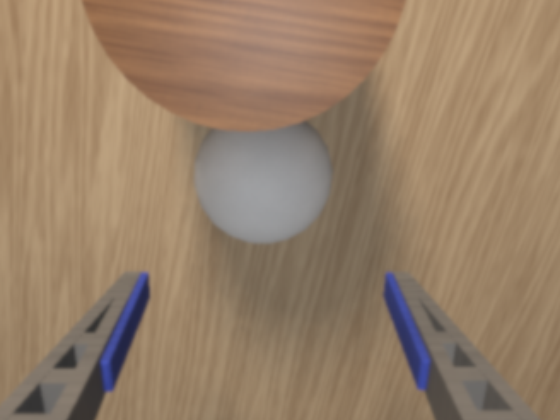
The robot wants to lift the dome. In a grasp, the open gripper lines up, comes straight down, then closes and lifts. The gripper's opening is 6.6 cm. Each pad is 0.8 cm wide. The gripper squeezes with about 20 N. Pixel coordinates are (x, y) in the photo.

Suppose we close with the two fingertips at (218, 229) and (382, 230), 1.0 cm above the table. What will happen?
A finger hits the dome on the way in.
